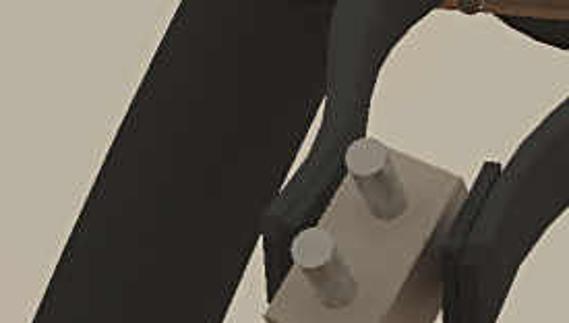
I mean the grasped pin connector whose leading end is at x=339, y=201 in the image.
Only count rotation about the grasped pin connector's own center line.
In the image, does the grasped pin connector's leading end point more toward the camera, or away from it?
toward
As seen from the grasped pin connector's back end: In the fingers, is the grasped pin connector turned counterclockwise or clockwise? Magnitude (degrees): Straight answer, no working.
16° counterclockwise
